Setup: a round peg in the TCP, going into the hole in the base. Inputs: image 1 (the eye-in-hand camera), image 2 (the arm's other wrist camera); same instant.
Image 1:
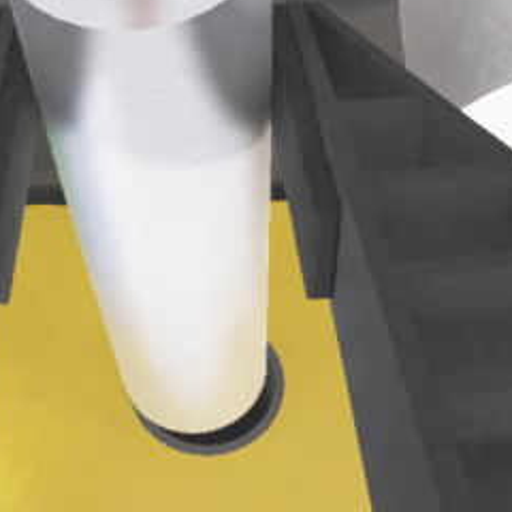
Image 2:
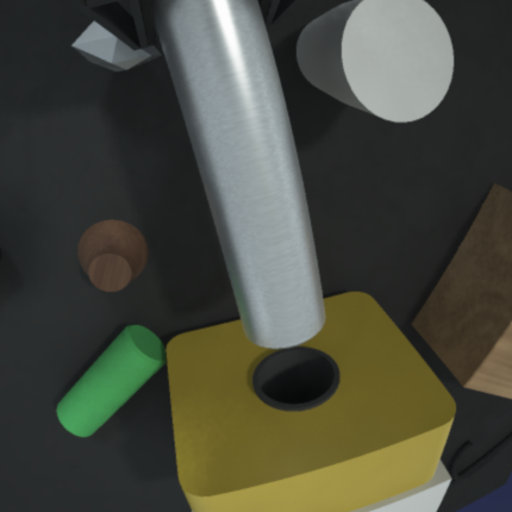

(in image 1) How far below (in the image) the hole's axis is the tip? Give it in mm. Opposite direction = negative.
+5

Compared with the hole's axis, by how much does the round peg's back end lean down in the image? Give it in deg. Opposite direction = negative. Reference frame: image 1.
-3

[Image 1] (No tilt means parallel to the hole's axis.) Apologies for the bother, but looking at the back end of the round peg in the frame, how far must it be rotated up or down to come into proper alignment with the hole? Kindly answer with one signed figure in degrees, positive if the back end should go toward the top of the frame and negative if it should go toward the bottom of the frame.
-3°

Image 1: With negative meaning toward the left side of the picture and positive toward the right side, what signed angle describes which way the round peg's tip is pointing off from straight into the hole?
+4°
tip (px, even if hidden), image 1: (194, 371)
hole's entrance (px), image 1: (207, 383)
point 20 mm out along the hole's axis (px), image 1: (211, 353)
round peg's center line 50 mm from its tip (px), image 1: (176, 244)
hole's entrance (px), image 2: (296, 375)
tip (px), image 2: (285, 327)
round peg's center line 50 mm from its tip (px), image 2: (245, 151)
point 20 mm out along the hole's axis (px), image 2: (292, 327)
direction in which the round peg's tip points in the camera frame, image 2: [0.28, 0.86, 0.43]
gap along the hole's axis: 24 mm
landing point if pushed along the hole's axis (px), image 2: (291, 387)
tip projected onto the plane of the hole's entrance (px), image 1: (191, 405)

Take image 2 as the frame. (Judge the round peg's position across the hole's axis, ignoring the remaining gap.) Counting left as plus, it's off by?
2 mm
